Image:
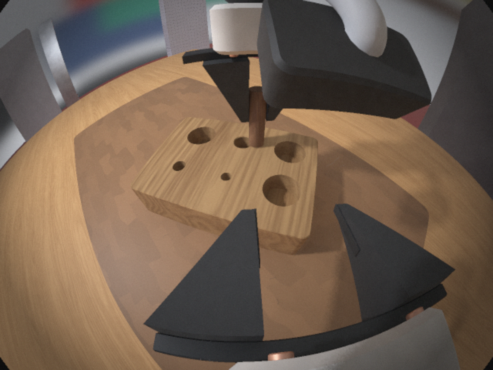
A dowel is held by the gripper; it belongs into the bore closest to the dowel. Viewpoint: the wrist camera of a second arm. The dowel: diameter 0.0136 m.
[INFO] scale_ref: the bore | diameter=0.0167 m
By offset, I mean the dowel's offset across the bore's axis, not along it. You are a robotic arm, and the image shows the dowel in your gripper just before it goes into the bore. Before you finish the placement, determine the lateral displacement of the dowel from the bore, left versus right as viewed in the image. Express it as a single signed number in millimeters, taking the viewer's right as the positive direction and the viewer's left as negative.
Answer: +12 mm
